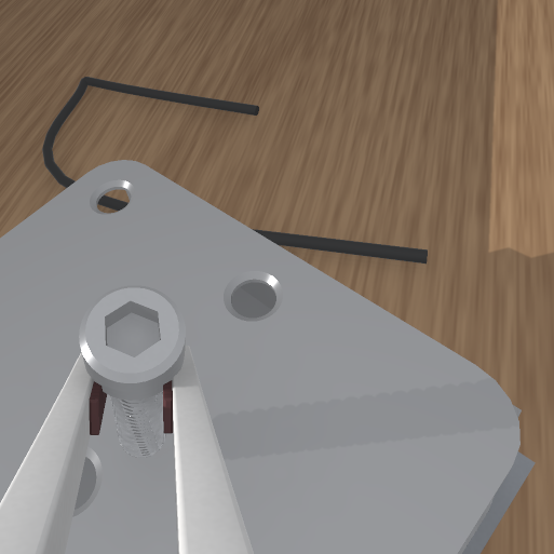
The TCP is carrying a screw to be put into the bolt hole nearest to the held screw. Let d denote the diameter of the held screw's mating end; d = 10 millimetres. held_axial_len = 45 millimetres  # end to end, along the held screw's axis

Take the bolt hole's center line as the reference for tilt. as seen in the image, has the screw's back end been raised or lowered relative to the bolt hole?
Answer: it's been lowered.
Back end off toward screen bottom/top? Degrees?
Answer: Toward screen bottom, 4°
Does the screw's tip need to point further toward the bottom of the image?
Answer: Yes
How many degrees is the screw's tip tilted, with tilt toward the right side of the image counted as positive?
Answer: -13°
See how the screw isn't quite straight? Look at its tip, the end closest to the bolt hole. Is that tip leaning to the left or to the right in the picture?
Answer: Left
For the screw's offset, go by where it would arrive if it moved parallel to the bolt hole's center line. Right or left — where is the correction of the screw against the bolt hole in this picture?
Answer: Left
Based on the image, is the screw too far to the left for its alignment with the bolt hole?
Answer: No
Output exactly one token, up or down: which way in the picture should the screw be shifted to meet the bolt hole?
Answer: down
